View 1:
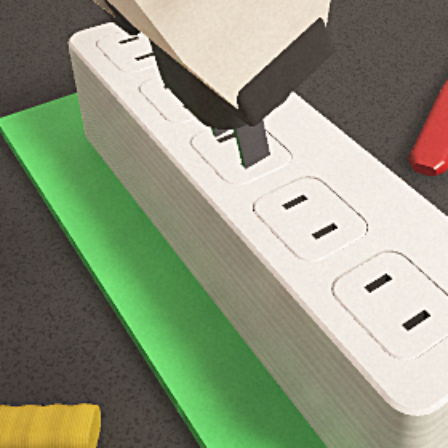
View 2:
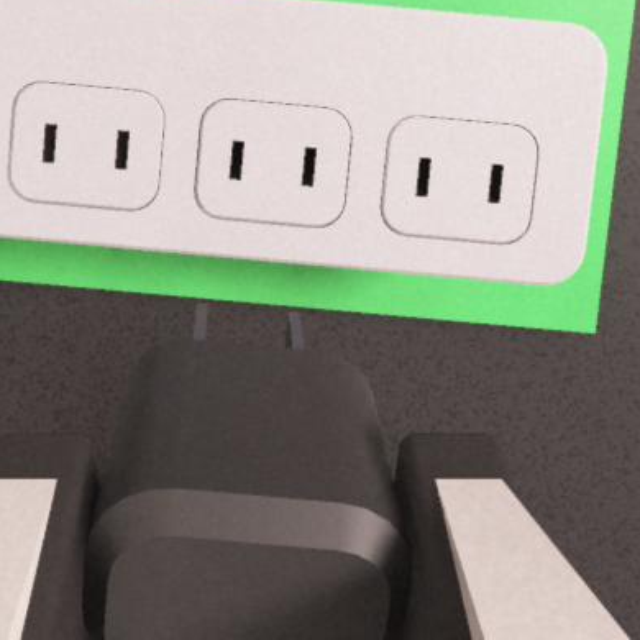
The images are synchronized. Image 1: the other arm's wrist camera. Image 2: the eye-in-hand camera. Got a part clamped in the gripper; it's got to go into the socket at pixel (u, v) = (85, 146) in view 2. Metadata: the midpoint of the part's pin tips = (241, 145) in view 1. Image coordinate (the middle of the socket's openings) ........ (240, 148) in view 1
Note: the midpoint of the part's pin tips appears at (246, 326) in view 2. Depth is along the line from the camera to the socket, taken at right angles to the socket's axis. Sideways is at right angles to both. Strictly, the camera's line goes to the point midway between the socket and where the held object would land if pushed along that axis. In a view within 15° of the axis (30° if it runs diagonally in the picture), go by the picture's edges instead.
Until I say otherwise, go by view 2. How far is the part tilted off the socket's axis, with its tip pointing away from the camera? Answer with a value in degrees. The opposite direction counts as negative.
-9

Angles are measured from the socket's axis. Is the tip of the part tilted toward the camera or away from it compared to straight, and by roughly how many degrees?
Toward the camera, 9°

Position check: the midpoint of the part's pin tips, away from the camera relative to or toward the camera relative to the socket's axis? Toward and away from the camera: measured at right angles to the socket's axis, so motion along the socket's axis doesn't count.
Away

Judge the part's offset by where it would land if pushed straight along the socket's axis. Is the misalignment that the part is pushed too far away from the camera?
Yes

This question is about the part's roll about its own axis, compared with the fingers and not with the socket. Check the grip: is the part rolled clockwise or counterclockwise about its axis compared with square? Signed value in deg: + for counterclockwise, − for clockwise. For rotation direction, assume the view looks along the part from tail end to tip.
-6

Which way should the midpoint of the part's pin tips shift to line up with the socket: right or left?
Left

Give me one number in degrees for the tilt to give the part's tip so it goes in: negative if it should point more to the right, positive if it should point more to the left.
-4°

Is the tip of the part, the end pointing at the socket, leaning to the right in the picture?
No

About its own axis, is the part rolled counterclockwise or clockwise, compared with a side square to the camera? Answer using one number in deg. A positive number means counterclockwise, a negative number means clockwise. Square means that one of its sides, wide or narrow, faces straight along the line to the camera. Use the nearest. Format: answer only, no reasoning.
-6

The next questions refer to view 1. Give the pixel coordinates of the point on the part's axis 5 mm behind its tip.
(237, 129)

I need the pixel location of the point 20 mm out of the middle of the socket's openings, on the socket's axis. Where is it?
(238, 90)

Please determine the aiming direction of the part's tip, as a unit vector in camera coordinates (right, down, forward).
[0.08, 0.76, 0.65]

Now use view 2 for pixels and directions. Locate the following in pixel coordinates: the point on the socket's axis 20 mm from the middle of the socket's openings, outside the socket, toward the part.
(58, 171)

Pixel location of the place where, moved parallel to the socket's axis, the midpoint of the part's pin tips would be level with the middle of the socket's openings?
(246, 258)

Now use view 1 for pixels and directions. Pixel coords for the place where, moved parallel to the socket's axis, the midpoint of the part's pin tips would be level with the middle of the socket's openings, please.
(244, 238)

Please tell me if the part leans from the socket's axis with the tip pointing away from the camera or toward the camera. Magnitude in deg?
6° away

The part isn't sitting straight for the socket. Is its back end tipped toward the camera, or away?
Toward
